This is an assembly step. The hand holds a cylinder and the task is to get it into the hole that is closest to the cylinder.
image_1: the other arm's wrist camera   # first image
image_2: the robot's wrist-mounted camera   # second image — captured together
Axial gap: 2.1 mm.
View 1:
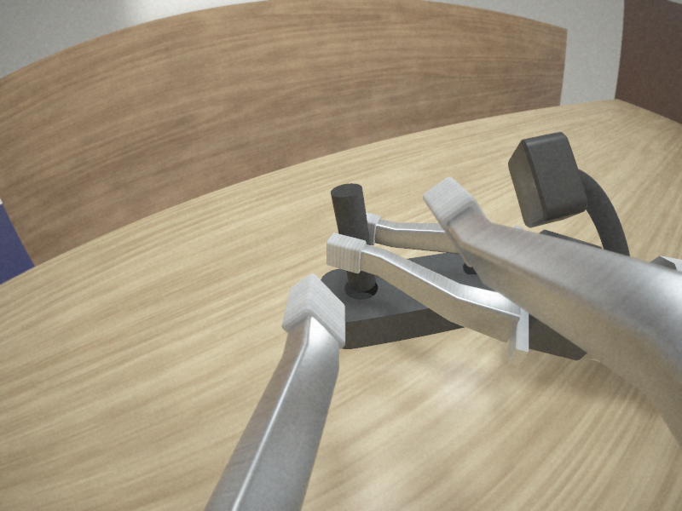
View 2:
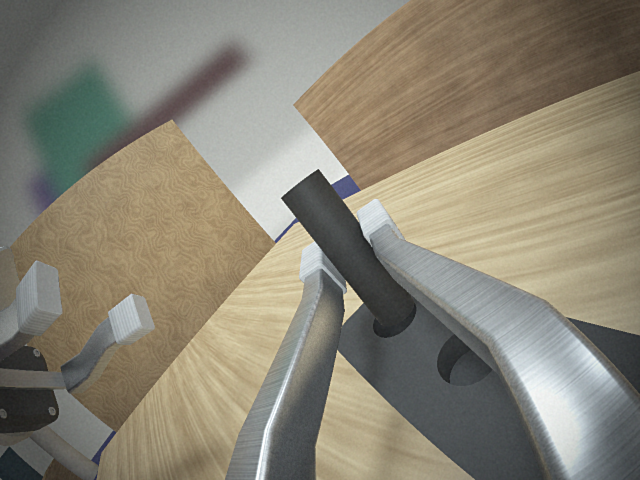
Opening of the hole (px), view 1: [361, 287]
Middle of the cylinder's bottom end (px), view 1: [362, 282]
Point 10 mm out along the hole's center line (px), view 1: [360, 274]
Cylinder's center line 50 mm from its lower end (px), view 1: [349, 205]
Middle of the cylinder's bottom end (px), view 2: [396, 310]
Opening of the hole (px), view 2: [394, 317]
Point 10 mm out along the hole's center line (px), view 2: [381, 301]
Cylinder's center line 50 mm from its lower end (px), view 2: [315, 203]
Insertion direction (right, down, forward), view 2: [0.62, 0.74, 0.27]
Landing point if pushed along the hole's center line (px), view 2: [398, 314]
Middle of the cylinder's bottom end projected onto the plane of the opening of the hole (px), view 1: [362, 285]

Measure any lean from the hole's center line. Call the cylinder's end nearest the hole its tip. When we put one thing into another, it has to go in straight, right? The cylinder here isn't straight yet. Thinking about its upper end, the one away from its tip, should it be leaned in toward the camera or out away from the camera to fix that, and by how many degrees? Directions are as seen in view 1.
In toward the camera, 2 degrees.

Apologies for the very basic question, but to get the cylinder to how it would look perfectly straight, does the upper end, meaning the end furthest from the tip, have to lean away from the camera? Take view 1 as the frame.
No

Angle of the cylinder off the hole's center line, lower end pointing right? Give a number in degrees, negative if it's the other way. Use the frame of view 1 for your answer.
+6

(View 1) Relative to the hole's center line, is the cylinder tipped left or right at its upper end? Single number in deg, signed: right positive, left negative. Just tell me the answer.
-6

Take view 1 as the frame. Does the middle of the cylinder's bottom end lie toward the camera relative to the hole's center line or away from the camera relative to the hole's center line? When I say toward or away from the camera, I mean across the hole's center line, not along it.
Away

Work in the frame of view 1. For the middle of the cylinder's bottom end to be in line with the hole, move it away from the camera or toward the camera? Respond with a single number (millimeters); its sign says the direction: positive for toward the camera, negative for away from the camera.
+2.1
